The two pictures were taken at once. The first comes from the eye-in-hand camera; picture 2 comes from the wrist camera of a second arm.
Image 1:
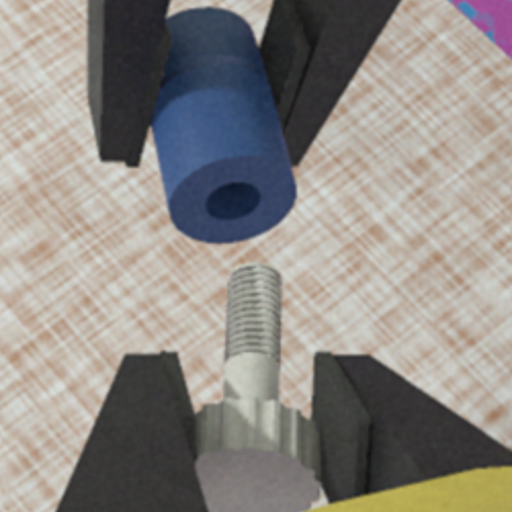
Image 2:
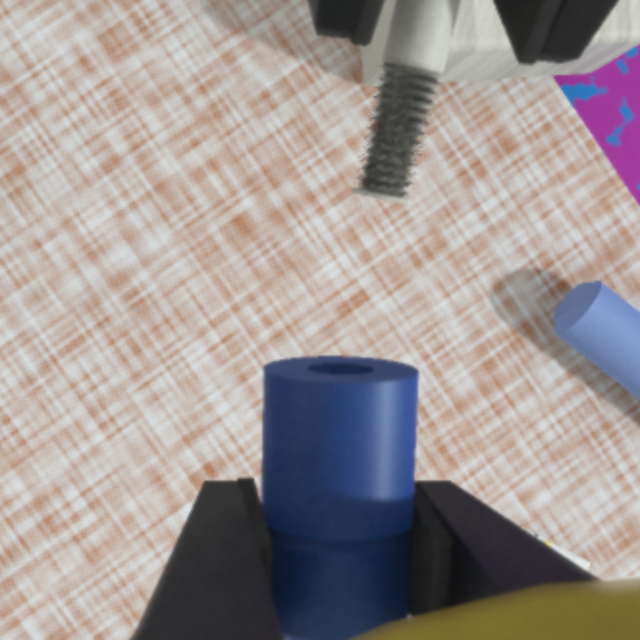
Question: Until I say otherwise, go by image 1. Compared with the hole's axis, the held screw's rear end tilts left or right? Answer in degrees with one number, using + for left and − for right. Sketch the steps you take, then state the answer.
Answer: Tip at [255, 278]
20 mm back along its center line: [250, 427]
If it were straight, that would be at [291, 427]
The difference has a component of 40.1 px left
At about 9.85 px/mm, that's 40.1 / 9.85 = 4.1 mm
Its rear end leans asin(4.1 / 20) = 12° that way, so its tip points right
Answer: +12

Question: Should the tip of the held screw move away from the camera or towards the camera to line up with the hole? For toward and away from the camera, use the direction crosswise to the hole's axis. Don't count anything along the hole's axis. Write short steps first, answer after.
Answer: Image 1: tip at [255, 278], hole at [232, 201]
Image 2: tip at [380, 198], hole at [340, 368]
Let g be the gap along the axis, d the offset away from image 1's camera, and s the offset to the right in image 1
s ≈ 0.4 mm
In image 1 it looks 8.8 mm out along the axis: 0.76 g + 0.65 d = 8.8
In image 2 it looks 16.3 mm out along the axis: 0.98 g + 0.15 d - 0.09 s = 16.3
Solving: g = 17.8 mm, d = -7.2 mm
Answer: Away
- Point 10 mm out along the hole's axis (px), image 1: [248, 264]
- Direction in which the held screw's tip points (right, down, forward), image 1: [0.12, -0.77, 0.62]
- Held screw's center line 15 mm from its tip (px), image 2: [418, 40]
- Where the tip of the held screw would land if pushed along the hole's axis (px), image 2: [373, 380]
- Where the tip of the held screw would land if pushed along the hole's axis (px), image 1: [227, 163]

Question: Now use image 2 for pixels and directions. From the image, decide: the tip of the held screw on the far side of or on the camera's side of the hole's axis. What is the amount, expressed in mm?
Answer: Camera's side, 6.0 mm
